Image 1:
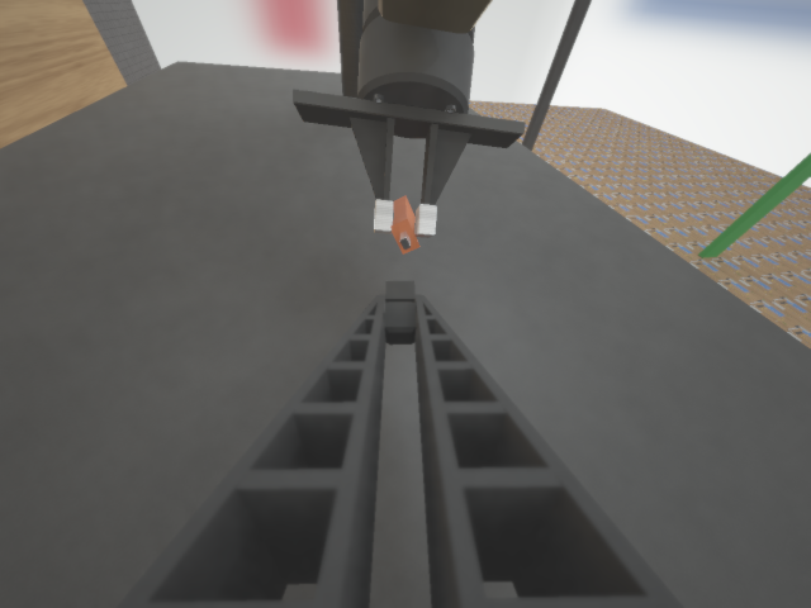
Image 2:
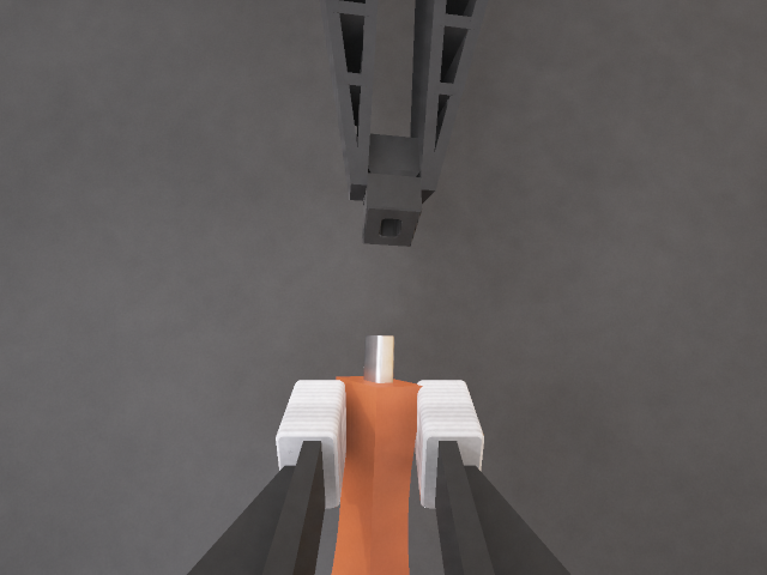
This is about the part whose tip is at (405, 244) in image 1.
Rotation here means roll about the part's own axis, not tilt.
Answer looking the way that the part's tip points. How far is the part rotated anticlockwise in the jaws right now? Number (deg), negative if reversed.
-31

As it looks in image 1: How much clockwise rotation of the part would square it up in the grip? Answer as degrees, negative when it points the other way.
31

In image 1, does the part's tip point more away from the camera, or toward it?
toward

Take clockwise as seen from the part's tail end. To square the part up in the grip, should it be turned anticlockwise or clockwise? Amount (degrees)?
31° anticlockwise
